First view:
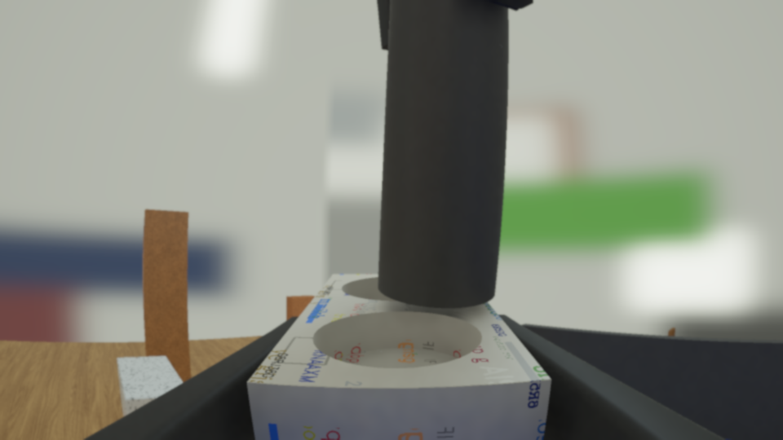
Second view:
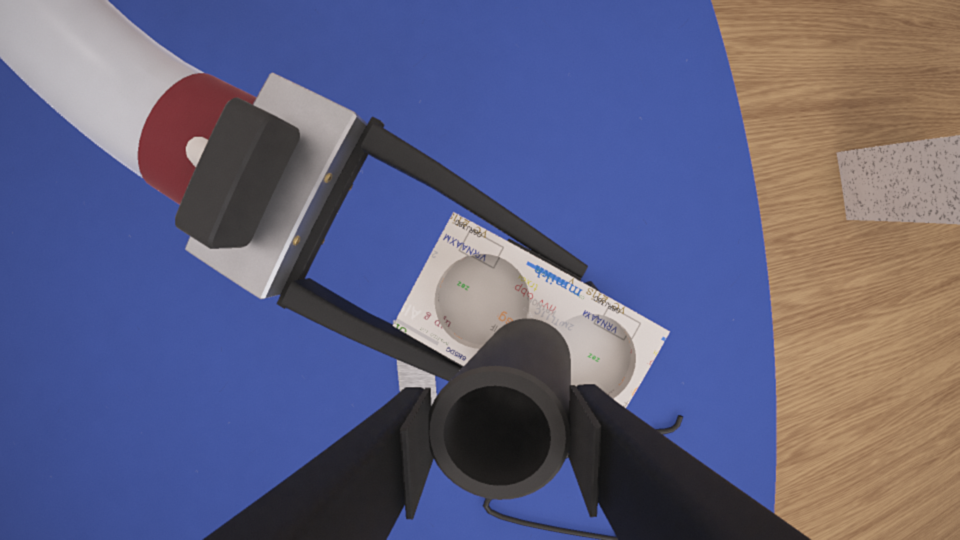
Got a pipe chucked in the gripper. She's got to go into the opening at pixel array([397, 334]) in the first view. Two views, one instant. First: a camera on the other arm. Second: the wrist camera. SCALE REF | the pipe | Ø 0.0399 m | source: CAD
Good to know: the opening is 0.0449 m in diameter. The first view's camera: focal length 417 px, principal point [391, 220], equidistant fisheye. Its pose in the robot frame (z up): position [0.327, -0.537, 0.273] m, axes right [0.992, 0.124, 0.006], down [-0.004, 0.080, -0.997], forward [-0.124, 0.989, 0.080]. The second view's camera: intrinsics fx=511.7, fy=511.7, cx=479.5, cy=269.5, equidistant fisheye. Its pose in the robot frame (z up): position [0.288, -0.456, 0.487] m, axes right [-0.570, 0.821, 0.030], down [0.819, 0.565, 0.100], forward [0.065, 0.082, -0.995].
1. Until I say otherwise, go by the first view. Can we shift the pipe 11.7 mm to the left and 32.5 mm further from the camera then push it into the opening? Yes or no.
No. That move goes the wrong way. Tilt the pipe's back end 3 degrees to the left and 4 degrees further from the camera, pivoting on its tip. Shift the pipe 11.7 mm to the left and 32.5 mm nearer to the camera. Then push it straight in.
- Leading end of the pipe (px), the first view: [436, 288]
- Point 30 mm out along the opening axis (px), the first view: [396, 222]
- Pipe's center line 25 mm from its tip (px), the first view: [441, 215]
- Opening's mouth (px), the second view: [481, 301]
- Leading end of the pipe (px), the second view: [527, 361]
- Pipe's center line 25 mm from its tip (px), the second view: [522, 373]
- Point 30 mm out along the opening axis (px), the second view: [475, 307]
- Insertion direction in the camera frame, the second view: [0.09, -0.02, 1.00]
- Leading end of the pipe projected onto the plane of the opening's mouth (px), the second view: [527, 358]
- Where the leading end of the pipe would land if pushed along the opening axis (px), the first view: [436, 303]
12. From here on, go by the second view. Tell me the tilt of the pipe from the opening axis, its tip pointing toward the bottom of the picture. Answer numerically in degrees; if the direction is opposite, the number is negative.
-1
